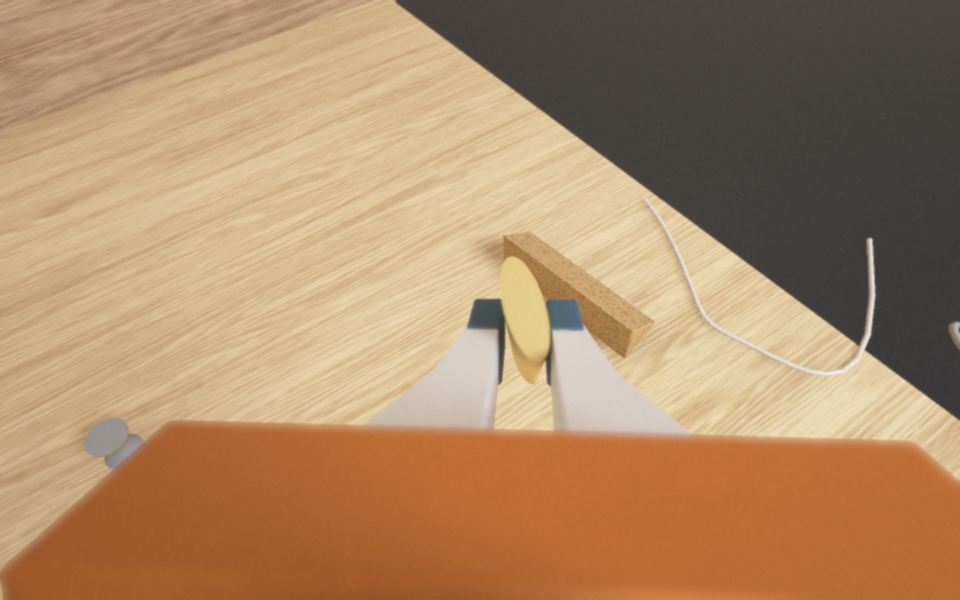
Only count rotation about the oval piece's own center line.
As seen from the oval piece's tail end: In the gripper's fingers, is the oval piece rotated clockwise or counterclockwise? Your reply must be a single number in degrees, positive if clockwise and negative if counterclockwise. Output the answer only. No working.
-16

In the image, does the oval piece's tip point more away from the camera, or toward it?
away
